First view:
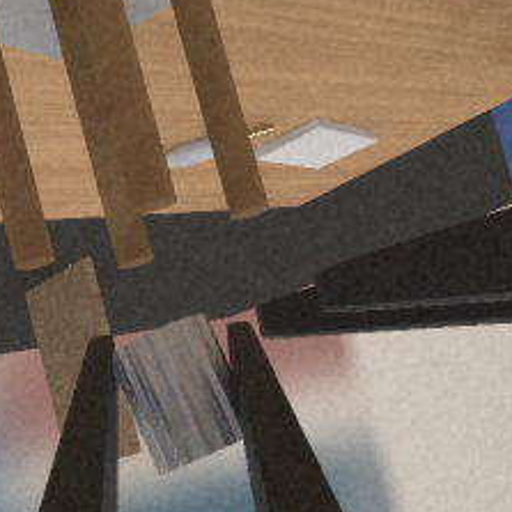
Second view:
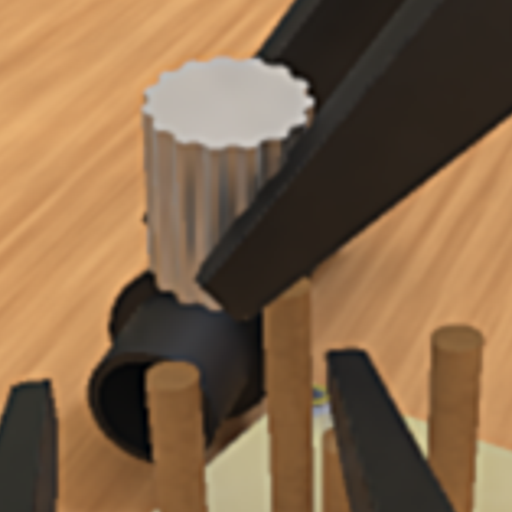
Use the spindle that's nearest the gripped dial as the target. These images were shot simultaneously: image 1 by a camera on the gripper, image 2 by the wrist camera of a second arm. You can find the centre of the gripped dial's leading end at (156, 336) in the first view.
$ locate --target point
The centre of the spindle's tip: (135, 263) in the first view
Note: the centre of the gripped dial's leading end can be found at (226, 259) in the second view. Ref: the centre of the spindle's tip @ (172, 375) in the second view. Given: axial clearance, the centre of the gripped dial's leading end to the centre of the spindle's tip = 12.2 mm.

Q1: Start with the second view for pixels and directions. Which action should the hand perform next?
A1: Tilt the gripped dial's rear end 3° to the left and 9° away from the viewer, pivoting on its leading end. Move the gripped dial 6.1 mm to the left and 1.4 mm toward the viewer. Then push it straight on.
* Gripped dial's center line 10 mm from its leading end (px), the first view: (185, 401)
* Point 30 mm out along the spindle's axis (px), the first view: (187, 458)
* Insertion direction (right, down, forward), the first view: [-0.25, -0.96, 0.10]
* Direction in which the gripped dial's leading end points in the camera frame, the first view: [-0.41, -0.91, 0.10]
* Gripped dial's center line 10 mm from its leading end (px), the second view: (226, 174)
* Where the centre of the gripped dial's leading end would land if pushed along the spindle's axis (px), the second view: (231, 364)
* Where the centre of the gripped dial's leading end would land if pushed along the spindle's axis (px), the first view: (134, 254)

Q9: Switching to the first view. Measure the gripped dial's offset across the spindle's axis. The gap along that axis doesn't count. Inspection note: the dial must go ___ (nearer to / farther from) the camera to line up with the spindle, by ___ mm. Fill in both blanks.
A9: Farther from, 6.3 mm

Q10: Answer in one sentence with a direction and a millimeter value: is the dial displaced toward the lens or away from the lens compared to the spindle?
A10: It is displaced 6.3 mm toward the lens.
